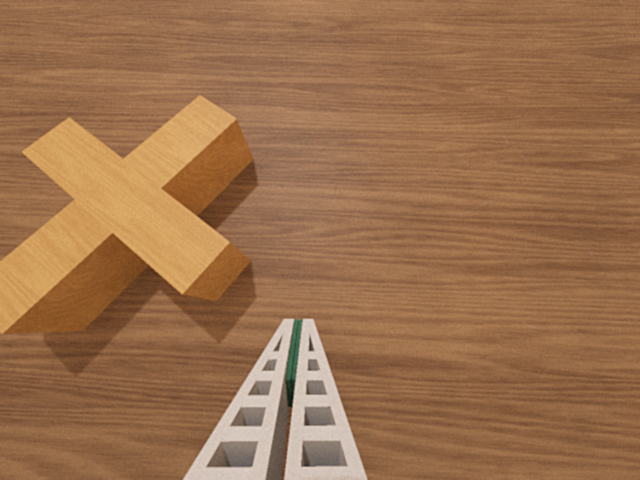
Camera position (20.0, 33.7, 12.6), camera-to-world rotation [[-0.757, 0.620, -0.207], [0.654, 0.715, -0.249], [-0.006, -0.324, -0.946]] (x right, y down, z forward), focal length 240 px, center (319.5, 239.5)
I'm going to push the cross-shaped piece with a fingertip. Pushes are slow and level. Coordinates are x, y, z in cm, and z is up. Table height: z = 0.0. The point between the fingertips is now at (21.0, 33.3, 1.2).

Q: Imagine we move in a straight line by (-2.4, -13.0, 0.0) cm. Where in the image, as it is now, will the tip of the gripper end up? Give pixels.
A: (192, 128)

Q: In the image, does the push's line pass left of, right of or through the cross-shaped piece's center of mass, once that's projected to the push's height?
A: Right of it

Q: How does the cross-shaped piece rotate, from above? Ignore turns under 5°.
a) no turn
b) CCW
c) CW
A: b
